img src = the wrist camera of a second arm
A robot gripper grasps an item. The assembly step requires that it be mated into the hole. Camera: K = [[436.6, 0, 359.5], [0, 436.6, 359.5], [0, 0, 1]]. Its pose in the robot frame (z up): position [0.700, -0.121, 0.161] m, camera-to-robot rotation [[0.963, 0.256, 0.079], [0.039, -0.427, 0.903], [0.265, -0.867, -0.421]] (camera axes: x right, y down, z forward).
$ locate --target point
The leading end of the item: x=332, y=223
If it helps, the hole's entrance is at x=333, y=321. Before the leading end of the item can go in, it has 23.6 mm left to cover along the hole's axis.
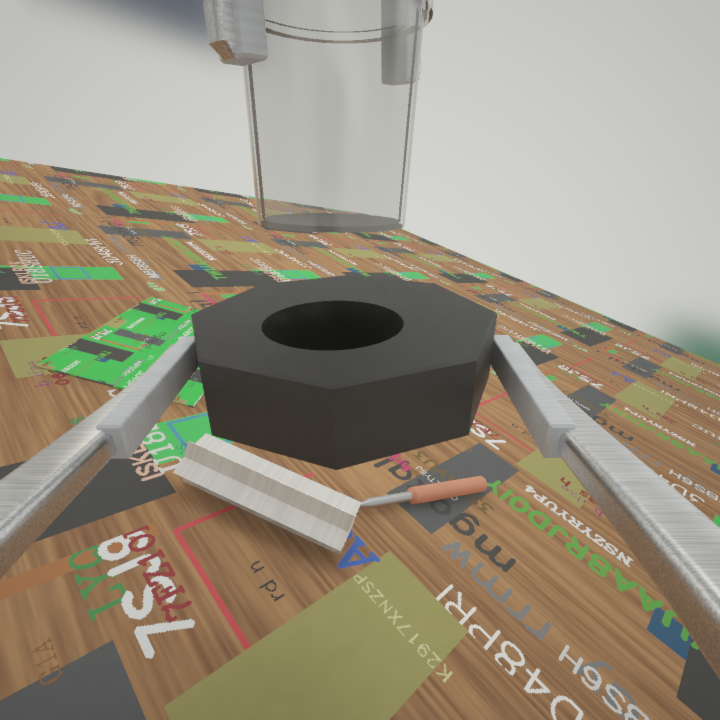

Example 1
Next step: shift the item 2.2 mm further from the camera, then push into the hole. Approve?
No. Tilt the item's back end 2.0° to the left and 2.1° nearer to the camera, pivoting on its leading end. Then make that move, and slide it straight in.
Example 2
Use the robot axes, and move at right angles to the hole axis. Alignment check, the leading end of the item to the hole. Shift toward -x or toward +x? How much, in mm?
-x, 0.8 mm
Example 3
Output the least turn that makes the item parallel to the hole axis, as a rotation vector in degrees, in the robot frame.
[2, -2, 1]
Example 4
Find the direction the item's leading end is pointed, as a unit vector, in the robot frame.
[0.24, -0.04, -0.97]
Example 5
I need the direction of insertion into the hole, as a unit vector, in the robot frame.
[0.27, 0.00, -0.96]
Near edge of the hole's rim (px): x=333, y=350
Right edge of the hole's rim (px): x=402, y=319
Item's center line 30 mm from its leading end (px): x=331, y=60
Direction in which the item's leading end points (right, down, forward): [-0.02, 0.92, 0.39]
